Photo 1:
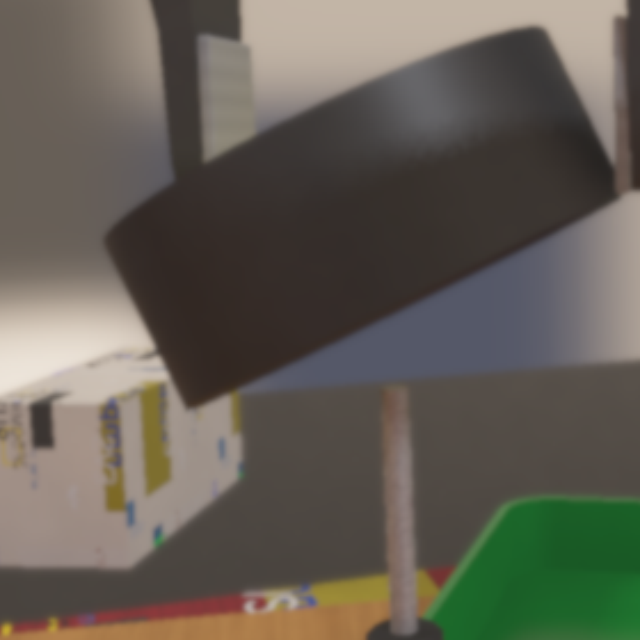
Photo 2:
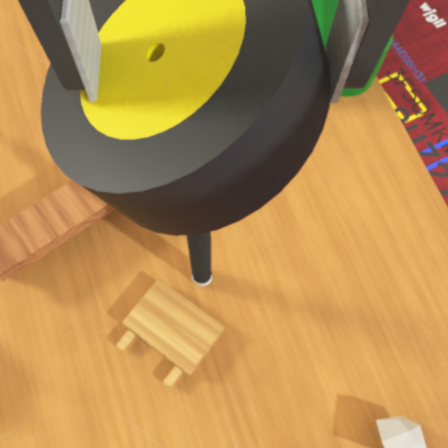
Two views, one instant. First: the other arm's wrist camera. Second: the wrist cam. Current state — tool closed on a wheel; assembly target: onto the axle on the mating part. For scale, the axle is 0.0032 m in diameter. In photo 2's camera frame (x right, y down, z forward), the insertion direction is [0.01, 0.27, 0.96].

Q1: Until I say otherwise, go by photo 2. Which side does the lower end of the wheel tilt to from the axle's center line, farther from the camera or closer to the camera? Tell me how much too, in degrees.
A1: 1 deg closer

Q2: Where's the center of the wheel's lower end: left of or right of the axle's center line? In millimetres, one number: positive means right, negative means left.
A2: 3.4

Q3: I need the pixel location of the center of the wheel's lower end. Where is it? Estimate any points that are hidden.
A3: [205, 119]

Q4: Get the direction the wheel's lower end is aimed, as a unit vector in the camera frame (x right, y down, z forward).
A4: [0.43, 0.24, 0.87]

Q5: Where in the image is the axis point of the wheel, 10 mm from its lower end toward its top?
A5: [182, 88]

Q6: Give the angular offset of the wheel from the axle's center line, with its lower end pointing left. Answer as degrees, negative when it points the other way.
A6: -25

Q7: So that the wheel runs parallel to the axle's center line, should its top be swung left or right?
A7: Right

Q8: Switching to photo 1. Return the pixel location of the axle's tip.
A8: [394, 387]

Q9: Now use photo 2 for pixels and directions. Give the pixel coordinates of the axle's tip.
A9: [190, 125]

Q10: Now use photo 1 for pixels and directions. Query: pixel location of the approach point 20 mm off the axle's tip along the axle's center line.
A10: [387, 213]

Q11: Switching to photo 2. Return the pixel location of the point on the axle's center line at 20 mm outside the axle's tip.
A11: [184, 58]

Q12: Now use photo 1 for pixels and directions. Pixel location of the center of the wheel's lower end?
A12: [410, 302]

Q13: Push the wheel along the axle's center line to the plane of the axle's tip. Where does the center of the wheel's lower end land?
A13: [413, 399]

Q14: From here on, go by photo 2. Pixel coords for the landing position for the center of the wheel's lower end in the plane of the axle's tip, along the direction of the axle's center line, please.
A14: [206, 150]

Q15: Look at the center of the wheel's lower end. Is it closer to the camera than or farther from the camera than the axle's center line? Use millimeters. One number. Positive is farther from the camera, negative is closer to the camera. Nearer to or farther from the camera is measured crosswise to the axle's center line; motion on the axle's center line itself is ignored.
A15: -6.8

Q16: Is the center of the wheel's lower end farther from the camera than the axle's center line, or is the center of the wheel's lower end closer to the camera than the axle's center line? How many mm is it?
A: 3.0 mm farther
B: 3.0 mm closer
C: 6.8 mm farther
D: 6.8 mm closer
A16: D

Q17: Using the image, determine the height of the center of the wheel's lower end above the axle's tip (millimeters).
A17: 10.7

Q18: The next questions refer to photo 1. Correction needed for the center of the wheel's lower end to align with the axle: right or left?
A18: Left

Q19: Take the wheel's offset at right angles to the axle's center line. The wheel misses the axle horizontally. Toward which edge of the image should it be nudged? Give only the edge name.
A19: left

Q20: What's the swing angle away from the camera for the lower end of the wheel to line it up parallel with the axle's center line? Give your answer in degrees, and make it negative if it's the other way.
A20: 6

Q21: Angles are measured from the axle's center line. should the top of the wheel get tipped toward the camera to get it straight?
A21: yes
